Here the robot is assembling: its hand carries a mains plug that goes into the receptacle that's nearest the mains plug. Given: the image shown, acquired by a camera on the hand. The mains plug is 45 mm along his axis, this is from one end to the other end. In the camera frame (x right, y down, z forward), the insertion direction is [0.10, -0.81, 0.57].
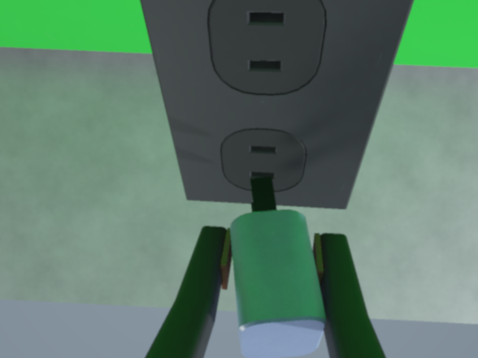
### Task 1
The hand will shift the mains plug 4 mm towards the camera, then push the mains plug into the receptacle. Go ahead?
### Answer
Not yet. Swing the mains plug's rear end 9.6 degrees left, pivoting on its tip. Then make that move, and push it straight in.

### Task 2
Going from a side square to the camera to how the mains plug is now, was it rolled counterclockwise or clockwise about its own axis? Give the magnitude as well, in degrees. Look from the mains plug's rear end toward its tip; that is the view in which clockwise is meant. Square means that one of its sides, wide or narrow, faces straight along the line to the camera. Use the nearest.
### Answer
clockwise, 4.3 degrees

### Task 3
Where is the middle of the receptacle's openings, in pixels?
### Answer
(262, 163)

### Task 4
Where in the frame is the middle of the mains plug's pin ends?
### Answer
(260, 190)

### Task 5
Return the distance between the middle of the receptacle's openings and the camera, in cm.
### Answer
13.4 cm

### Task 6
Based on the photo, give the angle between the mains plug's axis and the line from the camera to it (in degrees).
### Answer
55.9 degrees

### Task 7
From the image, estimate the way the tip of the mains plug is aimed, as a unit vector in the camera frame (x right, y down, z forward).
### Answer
[-0.07, -0.80, 0.59]

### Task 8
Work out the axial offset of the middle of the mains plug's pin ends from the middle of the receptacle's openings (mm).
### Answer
7 mm

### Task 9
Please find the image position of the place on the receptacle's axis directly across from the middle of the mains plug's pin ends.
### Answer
(261, 182)

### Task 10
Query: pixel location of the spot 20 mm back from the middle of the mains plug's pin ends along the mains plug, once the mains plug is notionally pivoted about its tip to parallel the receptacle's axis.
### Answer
(256, 250)

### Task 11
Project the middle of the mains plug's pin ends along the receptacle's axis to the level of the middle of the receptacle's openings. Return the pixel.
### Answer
(262, 171)
